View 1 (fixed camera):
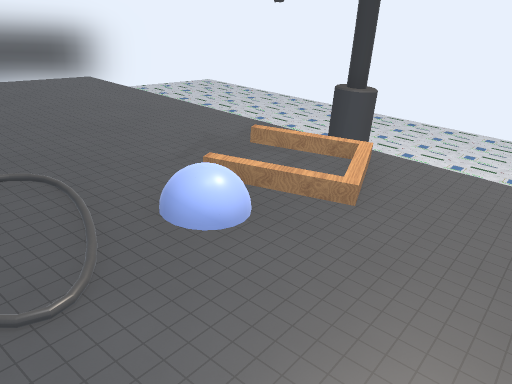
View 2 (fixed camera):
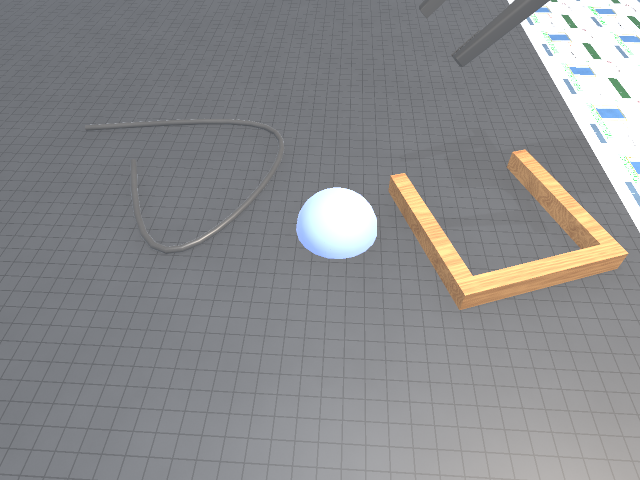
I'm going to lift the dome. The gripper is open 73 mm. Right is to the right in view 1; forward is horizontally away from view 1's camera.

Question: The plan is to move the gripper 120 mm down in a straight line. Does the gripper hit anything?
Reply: No
